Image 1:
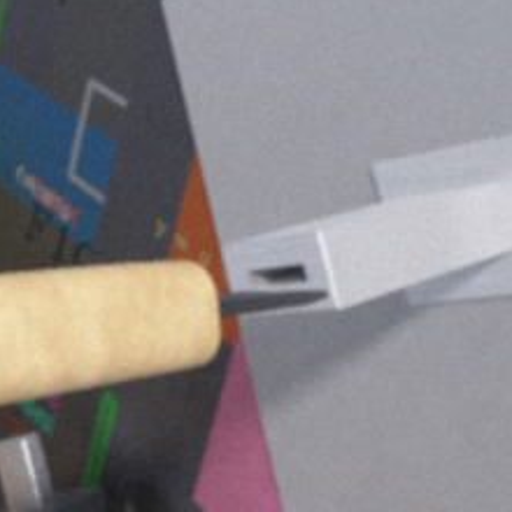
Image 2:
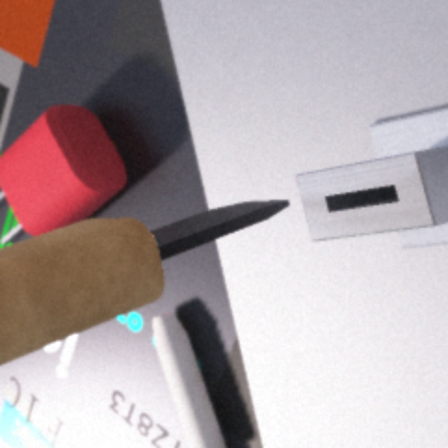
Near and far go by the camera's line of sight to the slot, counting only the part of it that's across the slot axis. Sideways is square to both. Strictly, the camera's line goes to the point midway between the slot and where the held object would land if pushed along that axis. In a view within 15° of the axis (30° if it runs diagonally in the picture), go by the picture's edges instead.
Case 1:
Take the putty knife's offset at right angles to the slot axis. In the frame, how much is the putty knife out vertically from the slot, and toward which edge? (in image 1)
3.9 mm, toward the bottom edge
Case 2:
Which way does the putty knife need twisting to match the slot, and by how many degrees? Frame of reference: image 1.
Counterclockwise, 5°
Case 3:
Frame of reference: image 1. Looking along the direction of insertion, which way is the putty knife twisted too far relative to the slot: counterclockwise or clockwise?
clockwise
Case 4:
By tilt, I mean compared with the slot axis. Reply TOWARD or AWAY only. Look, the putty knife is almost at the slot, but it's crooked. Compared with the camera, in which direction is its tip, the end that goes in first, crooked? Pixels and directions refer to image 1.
AWAY
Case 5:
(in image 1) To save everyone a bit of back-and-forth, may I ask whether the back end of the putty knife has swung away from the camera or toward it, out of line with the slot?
Toward
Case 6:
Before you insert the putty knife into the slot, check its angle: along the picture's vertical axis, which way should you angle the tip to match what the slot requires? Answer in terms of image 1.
Up
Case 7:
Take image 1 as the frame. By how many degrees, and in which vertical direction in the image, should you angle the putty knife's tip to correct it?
5° up
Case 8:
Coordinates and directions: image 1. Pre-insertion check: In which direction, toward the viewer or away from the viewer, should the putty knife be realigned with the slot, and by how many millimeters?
Away from the viewer, 12.4 mm
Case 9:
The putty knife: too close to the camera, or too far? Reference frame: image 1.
Too close
